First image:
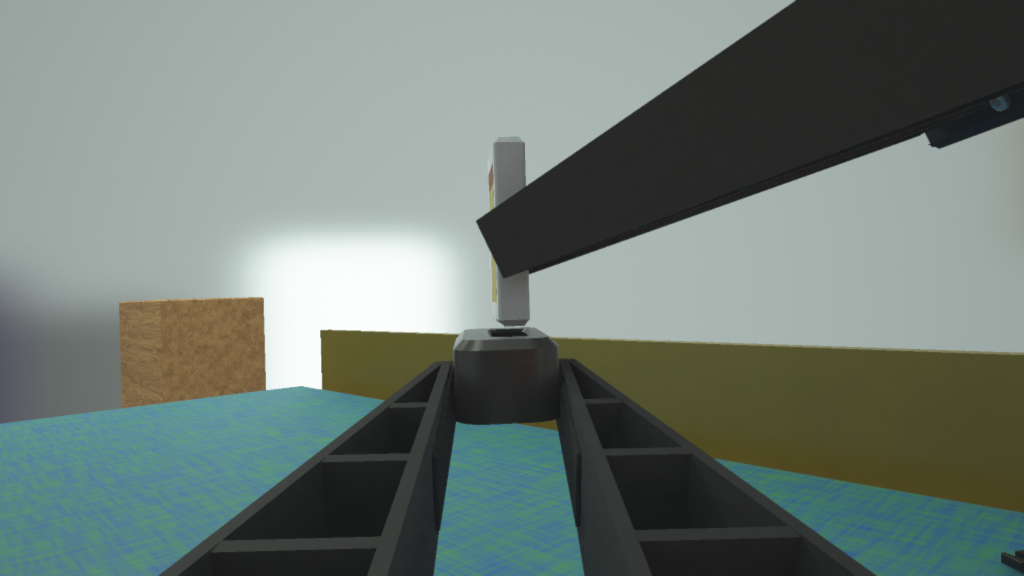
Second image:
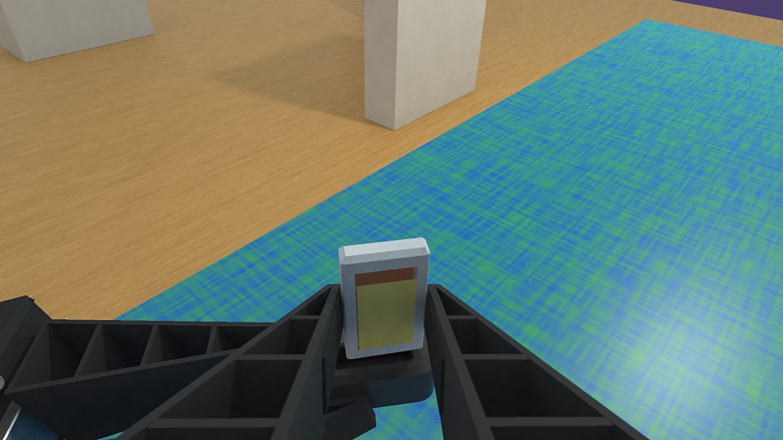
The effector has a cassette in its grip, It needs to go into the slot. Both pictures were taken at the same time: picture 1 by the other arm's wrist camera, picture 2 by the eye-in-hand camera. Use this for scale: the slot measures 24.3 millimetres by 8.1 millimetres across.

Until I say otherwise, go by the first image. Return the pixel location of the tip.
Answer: x=510, y=323

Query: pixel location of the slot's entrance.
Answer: x=509, y=332

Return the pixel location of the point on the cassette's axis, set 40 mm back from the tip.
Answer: x=504, y=147

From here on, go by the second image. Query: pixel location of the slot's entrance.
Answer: x=372, y=352

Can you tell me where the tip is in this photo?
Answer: x=383, y=347

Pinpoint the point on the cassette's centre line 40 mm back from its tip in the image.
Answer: x=384, y=247

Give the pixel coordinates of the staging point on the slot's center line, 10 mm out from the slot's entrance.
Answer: x=371, y=330

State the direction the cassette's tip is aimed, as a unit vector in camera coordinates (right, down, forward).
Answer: [-0.02, 0.79, 0.61]

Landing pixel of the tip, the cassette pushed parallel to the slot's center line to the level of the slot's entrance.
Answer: x=383, y=351

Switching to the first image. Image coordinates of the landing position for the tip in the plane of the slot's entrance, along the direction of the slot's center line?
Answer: x=510, y=331

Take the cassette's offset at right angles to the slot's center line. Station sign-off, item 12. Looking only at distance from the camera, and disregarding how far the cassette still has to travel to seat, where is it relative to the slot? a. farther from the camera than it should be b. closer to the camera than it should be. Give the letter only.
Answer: a

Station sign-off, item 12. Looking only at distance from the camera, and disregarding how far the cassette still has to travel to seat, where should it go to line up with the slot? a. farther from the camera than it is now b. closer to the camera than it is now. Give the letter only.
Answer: b

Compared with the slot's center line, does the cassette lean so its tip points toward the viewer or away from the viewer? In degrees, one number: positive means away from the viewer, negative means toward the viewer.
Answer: 0

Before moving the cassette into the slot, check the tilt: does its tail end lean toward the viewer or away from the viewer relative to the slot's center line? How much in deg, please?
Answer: 0°

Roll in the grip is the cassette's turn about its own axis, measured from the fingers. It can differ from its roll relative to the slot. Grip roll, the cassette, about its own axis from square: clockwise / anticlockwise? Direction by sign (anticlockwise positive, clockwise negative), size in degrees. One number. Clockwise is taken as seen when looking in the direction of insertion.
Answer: 10
